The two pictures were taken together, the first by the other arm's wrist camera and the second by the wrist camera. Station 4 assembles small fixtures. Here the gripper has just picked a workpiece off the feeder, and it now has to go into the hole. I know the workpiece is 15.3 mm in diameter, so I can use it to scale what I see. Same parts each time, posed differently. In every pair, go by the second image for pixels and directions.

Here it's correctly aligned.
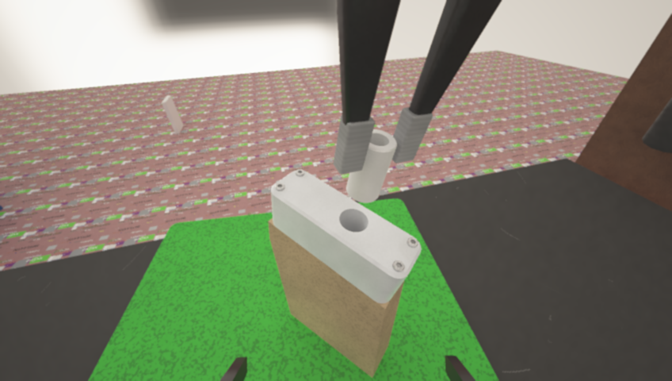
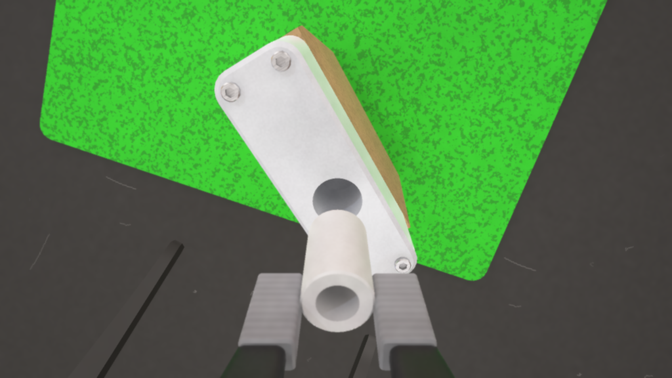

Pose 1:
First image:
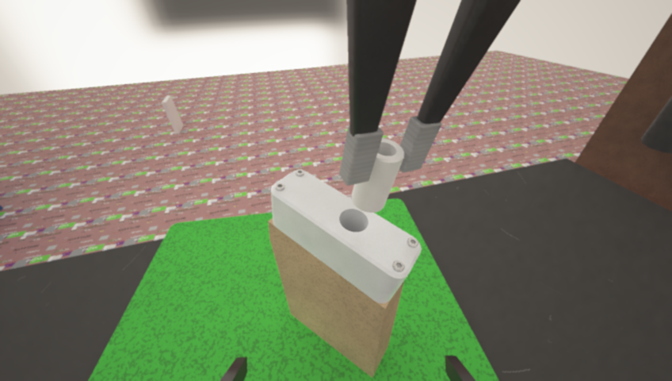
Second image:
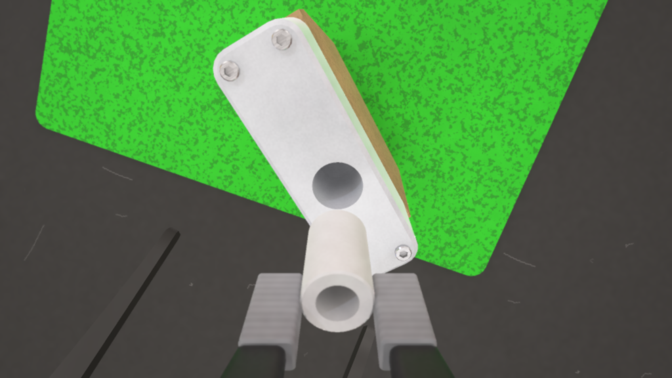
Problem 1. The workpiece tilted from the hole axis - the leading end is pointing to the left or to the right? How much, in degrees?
0°
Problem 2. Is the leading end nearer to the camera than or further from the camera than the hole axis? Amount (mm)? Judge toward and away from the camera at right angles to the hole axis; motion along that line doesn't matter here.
5.4 mm further
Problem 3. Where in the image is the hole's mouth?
x=337, y=186
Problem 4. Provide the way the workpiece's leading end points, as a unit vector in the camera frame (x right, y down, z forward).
[0.00, -0.39, 0.92]
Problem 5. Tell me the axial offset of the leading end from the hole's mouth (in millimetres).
21.2

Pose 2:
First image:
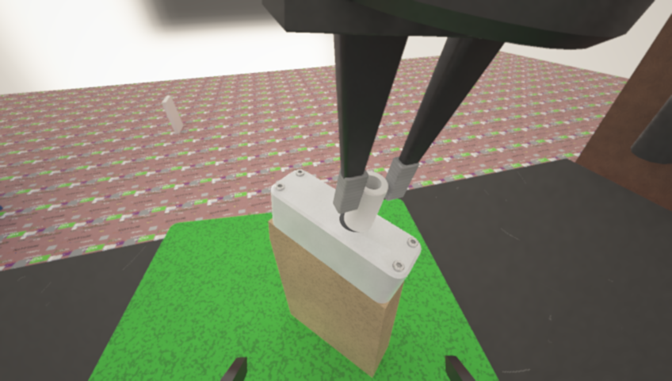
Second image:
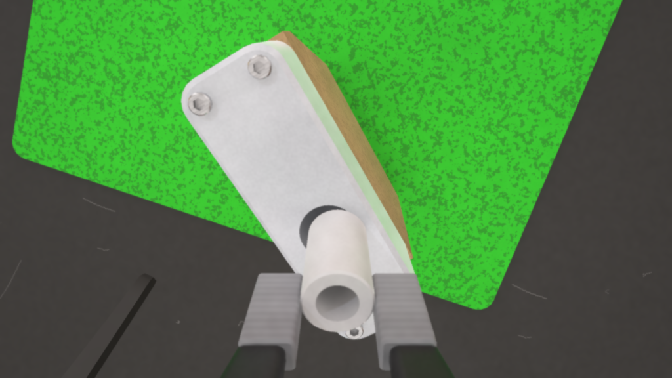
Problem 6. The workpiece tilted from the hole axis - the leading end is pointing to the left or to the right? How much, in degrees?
0°
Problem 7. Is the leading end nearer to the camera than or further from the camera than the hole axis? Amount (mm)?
0.8 mm further
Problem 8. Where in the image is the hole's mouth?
x=328, y=232
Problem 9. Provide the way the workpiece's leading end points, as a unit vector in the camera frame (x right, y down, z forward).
[0.00, -0.39, 0.92]
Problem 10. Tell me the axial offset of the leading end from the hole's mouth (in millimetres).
0.5

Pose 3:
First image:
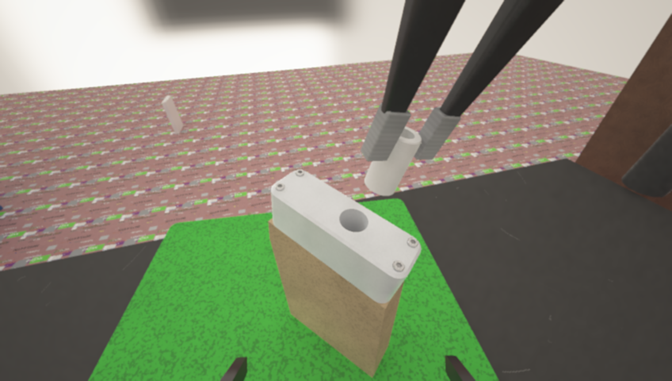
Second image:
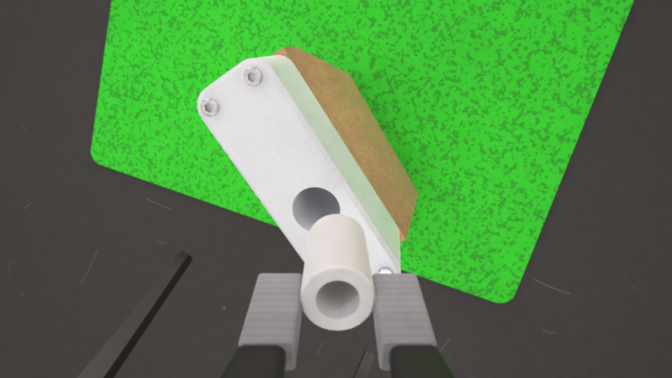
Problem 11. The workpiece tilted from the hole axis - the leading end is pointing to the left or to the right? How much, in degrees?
7° left
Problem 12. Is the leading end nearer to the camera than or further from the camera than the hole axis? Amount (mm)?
4.0 mm nearer
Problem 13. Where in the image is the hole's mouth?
x=316, y=210
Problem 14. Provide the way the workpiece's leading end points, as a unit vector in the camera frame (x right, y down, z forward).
[-0.01, -0.32, 0.95]
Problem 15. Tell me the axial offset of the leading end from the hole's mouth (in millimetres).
22.6
